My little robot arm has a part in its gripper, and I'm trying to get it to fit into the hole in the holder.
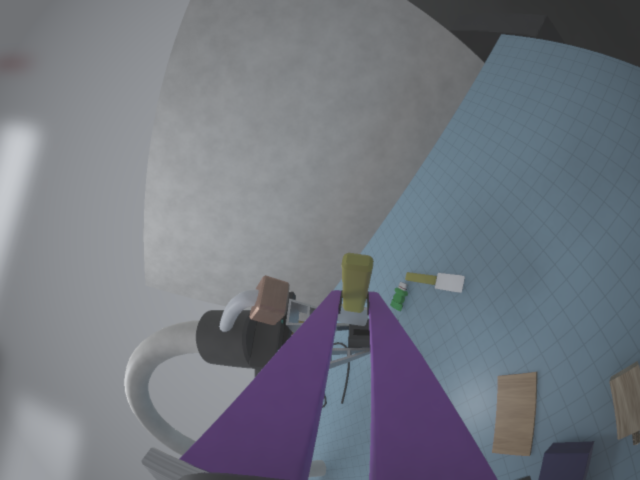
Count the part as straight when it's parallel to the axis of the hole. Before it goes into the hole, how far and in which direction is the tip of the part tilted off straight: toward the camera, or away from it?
8° away from the camera
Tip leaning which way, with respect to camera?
Away from the camera.
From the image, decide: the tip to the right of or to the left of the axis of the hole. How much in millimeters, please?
15.3 mm left
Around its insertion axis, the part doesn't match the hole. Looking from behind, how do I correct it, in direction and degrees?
Counter-clockwise by 6°
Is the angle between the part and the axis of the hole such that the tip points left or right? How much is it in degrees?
1° left
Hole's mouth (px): x=368, y=332
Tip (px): x=351, y=323
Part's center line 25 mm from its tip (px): x=352, y=316
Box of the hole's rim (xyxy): [353, 328, 382, 336]
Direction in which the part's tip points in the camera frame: [0.09, 0.52, 0.85]
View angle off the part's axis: 13°
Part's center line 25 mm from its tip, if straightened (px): x=352, y=312
